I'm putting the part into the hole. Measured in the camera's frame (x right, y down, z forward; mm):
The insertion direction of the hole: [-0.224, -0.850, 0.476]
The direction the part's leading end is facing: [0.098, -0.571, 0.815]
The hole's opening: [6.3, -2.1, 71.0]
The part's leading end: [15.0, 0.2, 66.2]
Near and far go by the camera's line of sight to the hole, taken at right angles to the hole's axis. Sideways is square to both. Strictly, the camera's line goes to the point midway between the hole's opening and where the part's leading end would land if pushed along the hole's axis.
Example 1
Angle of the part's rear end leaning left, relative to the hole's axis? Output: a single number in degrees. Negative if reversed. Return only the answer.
9.1
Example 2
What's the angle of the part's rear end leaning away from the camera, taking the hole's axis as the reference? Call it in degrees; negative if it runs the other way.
-30.4
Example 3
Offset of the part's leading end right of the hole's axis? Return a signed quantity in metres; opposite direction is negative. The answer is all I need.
0.0080
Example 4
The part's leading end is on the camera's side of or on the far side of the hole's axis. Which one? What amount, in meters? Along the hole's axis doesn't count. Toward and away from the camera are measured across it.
Camera's side, 0.0007 m
